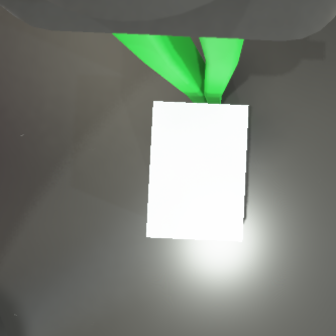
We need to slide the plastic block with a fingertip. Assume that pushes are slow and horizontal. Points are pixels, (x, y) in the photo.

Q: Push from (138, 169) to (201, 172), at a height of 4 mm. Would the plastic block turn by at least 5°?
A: No.
